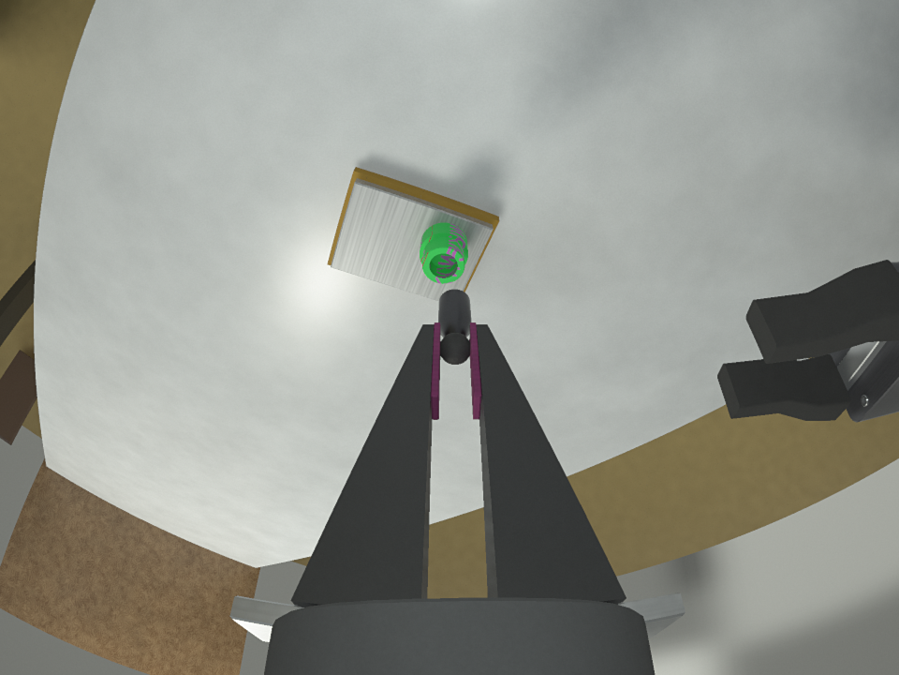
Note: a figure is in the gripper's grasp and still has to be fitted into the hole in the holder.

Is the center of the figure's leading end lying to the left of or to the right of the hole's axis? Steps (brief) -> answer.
Leading end at (454, 301), hole at (443, 266)
Gap along the axis ≈ 29.6 mm
Pushed straight in, it lands at (453, 267)
Its miss has a component of 10.4 px right
Scale that way ≈ 2.06 px/mm
Offset = 10.4 / 2.06 = 5.0 mm
=> Right

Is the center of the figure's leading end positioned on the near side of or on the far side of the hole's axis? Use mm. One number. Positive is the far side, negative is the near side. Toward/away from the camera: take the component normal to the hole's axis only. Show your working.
Leading end at (454, 301), hole at (443, 266)
Gap along the axis ≈ 29.6 mm
Pushed straight in, it lands at (453, 267)
Its miss has a component of 1.8 px to the far side
Scale that way ≈ 1.79 px/mm
Offset = 1.8 / 1.79 = 1.0 mm
=> 1.0
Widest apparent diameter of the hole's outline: 28 px
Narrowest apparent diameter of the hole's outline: 25 px
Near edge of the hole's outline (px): (443, 253)
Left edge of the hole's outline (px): (429, 266)
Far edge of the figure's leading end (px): (454, 313)
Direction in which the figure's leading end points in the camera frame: [0.00, -0.62, 0.78]
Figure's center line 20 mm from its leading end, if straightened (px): (454, 329)
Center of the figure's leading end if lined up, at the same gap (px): (442, 299)
